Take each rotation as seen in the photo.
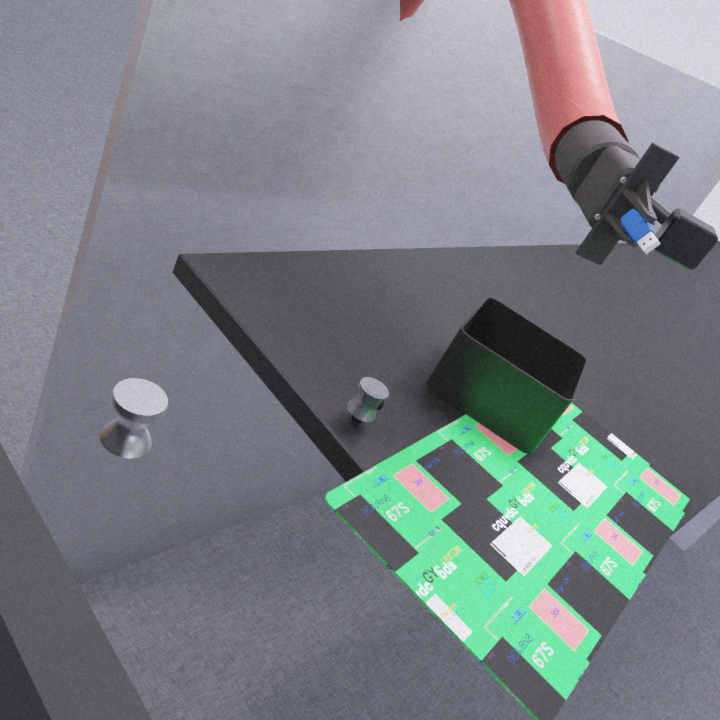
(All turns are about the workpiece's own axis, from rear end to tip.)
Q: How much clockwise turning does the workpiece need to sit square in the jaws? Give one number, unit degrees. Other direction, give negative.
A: -19
